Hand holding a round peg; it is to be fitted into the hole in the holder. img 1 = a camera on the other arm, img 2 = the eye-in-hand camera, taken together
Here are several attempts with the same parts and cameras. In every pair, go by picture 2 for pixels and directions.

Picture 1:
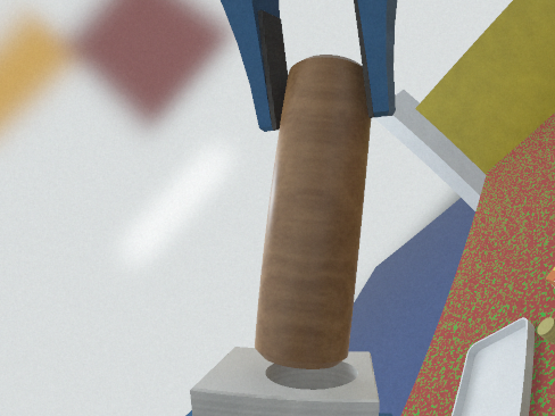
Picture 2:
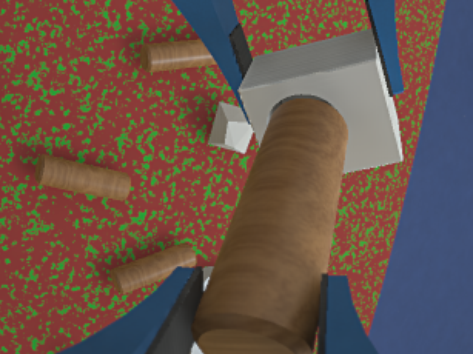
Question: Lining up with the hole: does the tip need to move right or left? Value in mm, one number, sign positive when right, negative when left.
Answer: -1.1
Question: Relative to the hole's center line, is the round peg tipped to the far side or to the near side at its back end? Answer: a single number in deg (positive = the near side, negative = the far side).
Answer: -6
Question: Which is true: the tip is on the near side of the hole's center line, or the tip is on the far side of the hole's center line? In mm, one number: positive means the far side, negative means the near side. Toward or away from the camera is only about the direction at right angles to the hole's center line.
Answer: -3.2
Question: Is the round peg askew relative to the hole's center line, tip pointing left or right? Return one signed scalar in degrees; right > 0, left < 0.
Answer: +2
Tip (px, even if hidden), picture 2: [309, 127]
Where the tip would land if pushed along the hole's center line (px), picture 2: [310, 120]
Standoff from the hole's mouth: 4.2 mm

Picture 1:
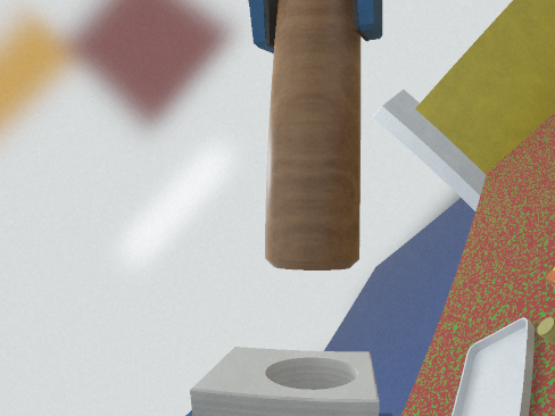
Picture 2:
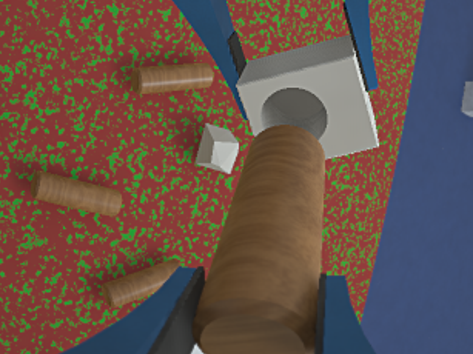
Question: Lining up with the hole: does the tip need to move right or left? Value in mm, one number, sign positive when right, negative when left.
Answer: 0.0
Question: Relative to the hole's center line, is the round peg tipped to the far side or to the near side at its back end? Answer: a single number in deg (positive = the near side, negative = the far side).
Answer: 0
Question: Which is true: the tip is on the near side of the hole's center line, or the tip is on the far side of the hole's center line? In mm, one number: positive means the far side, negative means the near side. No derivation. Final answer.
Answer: 0.0
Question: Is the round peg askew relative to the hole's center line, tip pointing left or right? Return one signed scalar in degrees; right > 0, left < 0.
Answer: 0
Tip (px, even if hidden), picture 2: [287, 156]
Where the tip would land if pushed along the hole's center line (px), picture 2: [293, 118]
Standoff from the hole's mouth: 25.8 mm
